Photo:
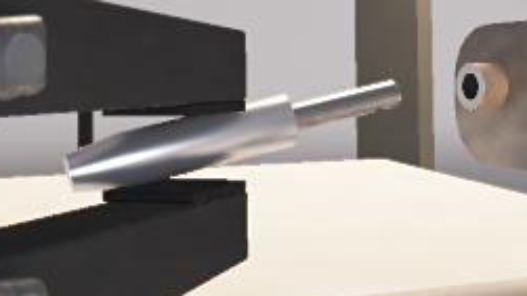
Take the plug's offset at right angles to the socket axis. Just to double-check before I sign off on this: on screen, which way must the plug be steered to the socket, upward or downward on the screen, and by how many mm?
Upward, 0.6 mm
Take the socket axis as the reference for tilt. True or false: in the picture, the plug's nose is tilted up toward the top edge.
True
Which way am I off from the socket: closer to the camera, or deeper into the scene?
Deeper into the scene.
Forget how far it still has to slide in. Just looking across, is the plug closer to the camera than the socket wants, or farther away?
farther away
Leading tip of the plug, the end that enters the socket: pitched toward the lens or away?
Toward the lens
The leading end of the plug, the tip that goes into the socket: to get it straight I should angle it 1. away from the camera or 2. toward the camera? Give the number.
1
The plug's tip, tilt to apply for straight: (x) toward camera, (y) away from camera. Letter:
y
